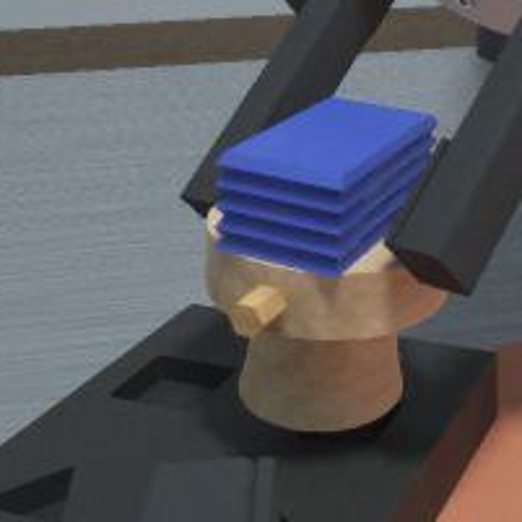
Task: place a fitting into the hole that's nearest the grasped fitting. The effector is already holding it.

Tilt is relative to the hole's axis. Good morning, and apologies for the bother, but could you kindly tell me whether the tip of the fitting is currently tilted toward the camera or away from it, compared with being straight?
Away
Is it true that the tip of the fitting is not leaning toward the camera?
Yes
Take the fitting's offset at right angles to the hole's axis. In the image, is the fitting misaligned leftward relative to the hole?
Yes
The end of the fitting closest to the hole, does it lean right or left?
It leans left.
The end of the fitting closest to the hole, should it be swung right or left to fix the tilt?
It should be swung right.
